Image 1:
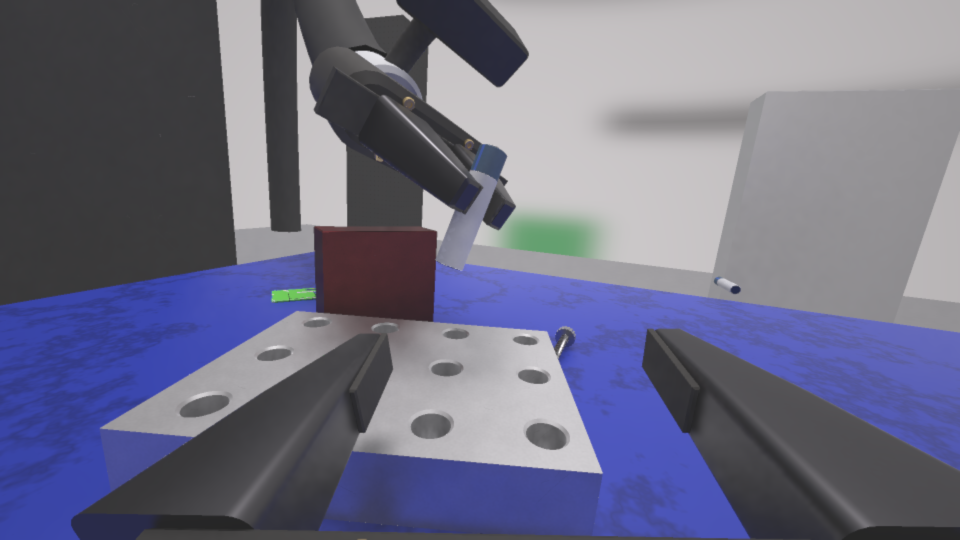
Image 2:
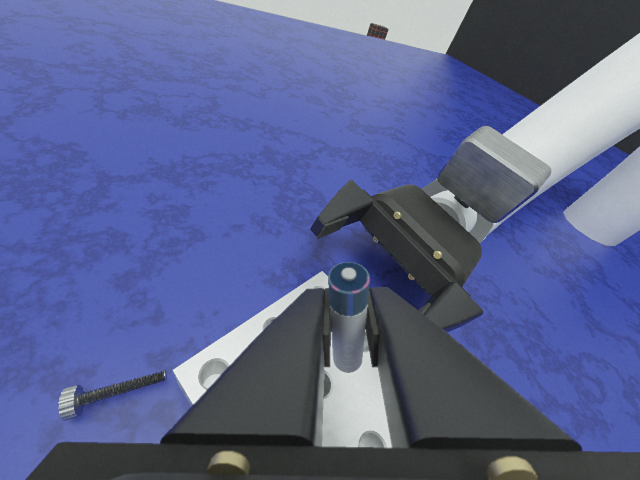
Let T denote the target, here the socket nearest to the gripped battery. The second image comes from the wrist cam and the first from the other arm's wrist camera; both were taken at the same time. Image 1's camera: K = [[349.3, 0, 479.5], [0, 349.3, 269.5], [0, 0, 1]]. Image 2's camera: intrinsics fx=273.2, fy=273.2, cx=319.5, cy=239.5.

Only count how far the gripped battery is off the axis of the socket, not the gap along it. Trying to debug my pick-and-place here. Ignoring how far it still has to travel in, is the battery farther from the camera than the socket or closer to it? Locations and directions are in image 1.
Farther

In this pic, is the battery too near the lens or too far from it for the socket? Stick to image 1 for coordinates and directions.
Too far

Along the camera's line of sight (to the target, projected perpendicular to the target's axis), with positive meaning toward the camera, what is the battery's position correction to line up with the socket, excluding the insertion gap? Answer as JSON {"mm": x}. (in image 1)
{"mm": 2}

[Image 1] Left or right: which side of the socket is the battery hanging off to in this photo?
left

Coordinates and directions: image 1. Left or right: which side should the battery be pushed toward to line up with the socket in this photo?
right

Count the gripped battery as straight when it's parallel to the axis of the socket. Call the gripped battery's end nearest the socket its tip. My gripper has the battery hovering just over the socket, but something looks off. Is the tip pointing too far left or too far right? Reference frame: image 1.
Too far left.

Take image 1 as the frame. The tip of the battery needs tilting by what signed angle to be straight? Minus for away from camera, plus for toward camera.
-7°

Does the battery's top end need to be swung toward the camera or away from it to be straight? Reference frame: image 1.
The top end needs to be swung toward the camera.

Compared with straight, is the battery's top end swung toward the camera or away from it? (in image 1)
The top end is swung away from the camera.
